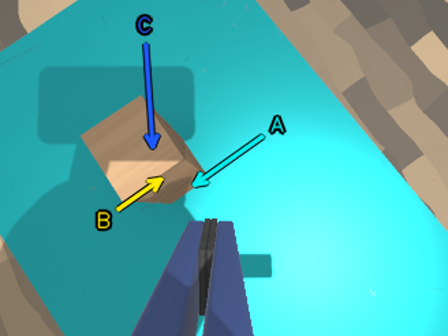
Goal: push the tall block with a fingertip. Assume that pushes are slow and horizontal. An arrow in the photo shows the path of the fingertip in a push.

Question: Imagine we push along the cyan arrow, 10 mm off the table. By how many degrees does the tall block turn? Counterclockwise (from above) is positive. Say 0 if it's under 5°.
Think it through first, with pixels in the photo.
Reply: The push goes from (262, 136) to (194, 184).
In the photo, it goes mostly left.
The center of mass is at (159, 161). Projected to the push's height, it's at (174, 169).
The push's line passes below the center of mass.
Pushing left, below the center of mass, turns it clockwise.
Answer: -43
